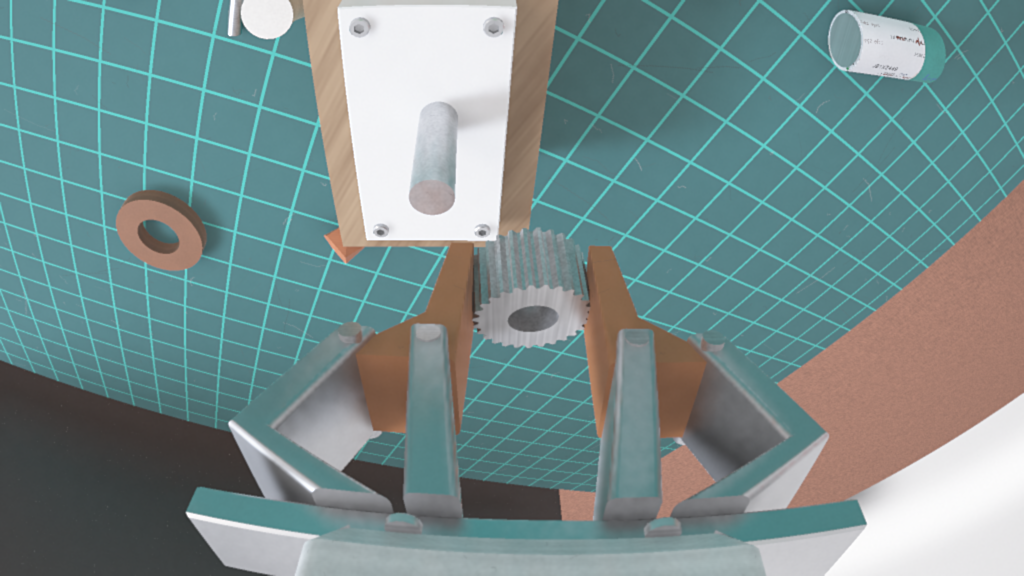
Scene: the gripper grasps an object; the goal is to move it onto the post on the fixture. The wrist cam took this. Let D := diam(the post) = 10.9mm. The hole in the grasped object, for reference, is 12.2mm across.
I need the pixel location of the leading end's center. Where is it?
[527, 264]
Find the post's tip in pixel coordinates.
[431, 198]
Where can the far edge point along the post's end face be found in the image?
[433, 215]
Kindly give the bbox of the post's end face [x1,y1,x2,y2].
[408, 179, 455, 215]
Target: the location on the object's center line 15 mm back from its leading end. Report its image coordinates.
[532, 314]
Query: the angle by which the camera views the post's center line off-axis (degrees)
40°
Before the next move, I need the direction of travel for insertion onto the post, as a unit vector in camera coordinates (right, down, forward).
[-0.06, -0.76, 0.64]
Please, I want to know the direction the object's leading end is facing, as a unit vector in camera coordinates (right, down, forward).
[-0.07, -0.83, 0.56]
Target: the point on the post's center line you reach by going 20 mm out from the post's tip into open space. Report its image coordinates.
[427, 260]
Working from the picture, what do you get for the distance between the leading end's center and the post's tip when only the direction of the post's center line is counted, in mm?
3.7 mm
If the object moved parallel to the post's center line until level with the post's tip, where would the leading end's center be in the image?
[526, 253]
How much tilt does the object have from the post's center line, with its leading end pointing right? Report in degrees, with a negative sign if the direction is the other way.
-1
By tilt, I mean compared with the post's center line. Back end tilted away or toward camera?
away
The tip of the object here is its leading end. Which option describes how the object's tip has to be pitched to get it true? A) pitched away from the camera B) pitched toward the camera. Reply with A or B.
A
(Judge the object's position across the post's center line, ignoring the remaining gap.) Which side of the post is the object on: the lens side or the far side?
the far side
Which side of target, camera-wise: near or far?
Far.
